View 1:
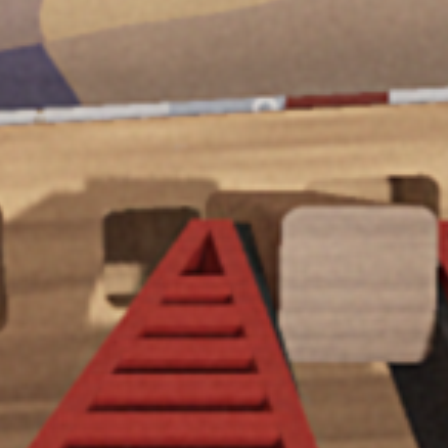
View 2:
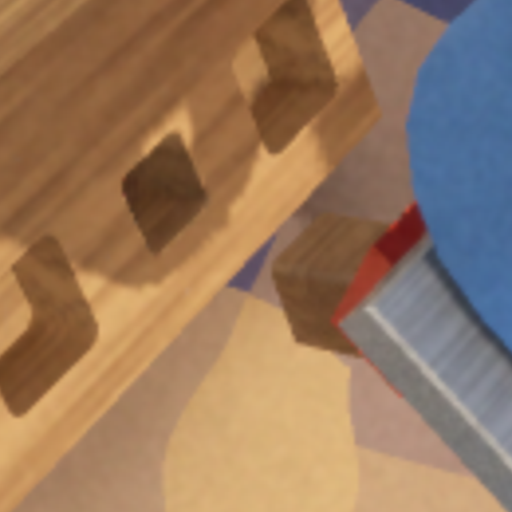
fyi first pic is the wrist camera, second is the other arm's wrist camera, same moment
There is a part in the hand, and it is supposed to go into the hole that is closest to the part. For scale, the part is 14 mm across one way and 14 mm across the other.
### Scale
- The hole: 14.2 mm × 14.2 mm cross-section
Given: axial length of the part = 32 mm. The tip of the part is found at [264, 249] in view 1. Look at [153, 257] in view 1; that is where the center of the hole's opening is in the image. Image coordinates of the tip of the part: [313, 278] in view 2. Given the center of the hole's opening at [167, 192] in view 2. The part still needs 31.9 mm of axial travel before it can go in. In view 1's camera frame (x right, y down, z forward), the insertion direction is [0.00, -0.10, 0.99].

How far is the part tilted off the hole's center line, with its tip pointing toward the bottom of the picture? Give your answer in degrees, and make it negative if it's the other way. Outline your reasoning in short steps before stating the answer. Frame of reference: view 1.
Tip at [264, 249]
30 mm back along its center line: [349, 281]
If it were straight, that would be at [345, 285]
The difference has a component of 3.5 px toward the top of the picture
At about 10.83 px/mm, that's 3.5 / 10.83 = 0.3 mm
Its rear end leans asin(0.3 / 30) = 1° that way, so its tip points toward the bottom of the picture
So: 1
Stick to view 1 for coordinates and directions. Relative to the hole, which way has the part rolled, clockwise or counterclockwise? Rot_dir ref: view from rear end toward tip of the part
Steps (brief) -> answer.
Across its tip, its midline runs from [262, 309] to [265, 189]
Matched to the hole, that would run from [266, 309] to [262, 190]
So it's rolled about 3° clockwise
So: clockwise
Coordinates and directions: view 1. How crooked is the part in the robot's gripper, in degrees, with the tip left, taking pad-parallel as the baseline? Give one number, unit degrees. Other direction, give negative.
1
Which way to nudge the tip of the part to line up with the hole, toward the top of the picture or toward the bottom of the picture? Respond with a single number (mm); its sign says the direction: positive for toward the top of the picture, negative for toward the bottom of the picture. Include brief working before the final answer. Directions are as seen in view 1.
Tip at [264, 249], hole at [153, 257]
Gap along the axis ≈ 31.9 mm
Pushed straight in, it lands at [208, 225]
Its miss has a component of 31.9 px toward the top of the picture
Scale that way ≈ 6.94 px/mm
Offset = 31.9 / 6.94 = 4.6 mm
So: -4.6
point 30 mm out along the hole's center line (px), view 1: [193, 286]
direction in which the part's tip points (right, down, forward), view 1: [-0.01, -0.09, 1.00]
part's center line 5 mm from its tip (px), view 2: [342, 284]
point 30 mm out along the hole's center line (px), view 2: [325, 216]
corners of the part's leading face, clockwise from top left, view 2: [267, 265], [328, 207], [357, 290], [297, 349]
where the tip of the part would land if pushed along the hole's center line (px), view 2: [144, 247]
